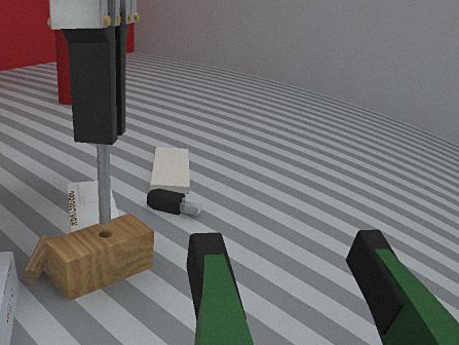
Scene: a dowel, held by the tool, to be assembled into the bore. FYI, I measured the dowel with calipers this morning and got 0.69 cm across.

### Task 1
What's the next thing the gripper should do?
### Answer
It's lined up and straight, so push it straight in.
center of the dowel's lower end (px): (105, 221)
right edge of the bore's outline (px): (111, 233)
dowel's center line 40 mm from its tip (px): (103, 158)
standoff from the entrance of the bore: 8.4 mm
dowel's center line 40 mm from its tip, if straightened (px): (103, 158)
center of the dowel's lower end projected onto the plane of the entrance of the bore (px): (105, 233)
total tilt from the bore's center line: 0 degrees
